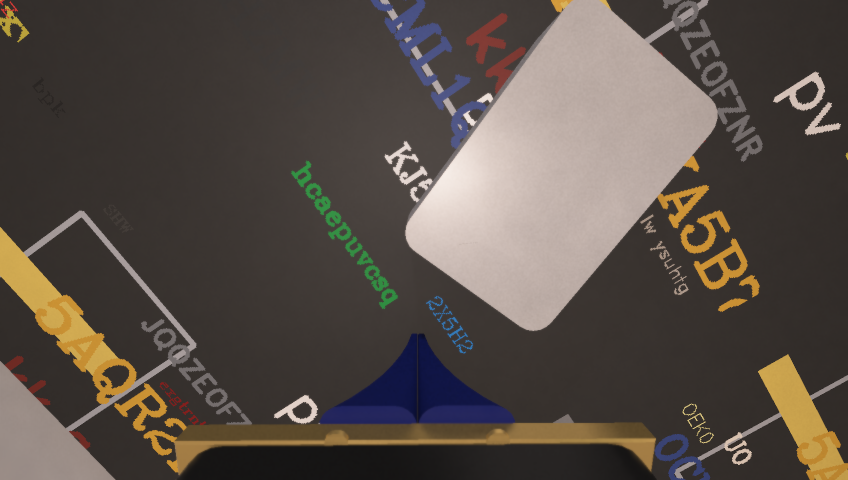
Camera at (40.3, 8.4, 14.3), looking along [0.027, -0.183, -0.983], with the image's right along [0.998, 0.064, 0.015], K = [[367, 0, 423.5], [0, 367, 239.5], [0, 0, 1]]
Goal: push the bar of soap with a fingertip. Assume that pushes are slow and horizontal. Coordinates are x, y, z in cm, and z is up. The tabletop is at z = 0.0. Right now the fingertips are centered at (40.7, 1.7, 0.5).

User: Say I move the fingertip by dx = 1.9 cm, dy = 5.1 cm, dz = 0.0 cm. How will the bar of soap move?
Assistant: It slides, and turns clockwise by about 5° (seen from above).
